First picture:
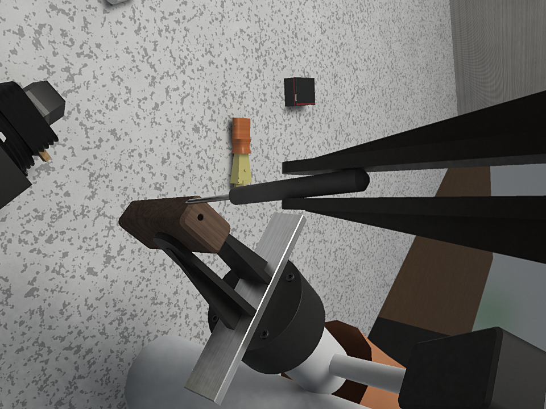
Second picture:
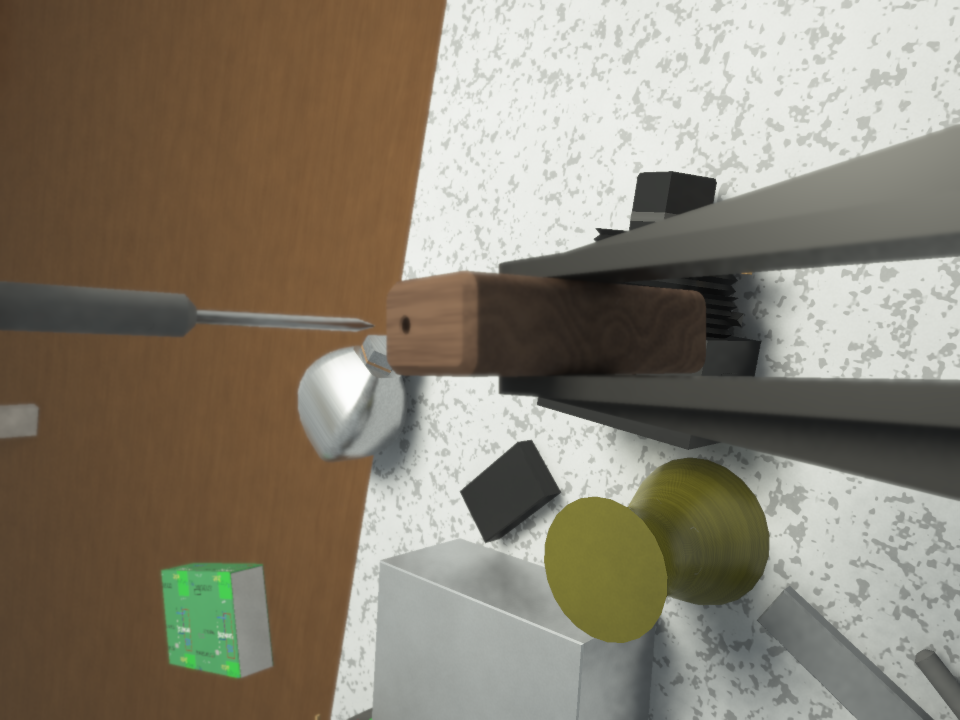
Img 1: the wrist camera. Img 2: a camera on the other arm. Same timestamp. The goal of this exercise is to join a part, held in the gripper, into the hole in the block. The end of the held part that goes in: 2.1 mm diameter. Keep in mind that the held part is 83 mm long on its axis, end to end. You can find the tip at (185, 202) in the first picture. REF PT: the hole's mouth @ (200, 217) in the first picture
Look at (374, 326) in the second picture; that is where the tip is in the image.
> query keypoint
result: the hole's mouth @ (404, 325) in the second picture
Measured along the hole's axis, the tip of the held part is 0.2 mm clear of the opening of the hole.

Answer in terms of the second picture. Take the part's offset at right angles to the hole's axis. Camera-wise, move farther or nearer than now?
Nearer
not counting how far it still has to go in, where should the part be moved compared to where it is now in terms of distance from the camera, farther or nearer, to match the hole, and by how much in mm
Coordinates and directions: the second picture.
nearer, 10 mm
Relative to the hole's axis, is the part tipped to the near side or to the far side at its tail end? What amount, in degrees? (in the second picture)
1.9 deg to the far side
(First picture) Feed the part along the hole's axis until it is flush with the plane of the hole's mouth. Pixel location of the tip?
(185, 202)
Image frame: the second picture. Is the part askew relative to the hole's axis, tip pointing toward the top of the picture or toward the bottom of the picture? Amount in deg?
1.2 deg down
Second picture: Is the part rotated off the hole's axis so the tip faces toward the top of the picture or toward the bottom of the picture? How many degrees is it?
1.2 deg down
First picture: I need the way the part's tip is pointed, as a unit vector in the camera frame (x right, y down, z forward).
[-0.71, 0.07, 0.70]
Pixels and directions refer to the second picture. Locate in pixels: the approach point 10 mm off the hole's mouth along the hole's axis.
(347, 324)
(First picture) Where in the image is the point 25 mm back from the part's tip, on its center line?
(225, 197)
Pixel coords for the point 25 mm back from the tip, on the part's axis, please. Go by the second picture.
(223, 317)
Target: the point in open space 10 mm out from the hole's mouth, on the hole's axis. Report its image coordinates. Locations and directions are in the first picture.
(216, 217)
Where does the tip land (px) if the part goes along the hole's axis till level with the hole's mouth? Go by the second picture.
(374, 326)
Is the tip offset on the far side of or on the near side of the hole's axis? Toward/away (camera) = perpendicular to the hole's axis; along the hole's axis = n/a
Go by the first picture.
Near side
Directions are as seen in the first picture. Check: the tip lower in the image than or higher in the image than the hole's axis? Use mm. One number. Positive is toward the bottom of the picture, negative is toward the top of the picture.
-6
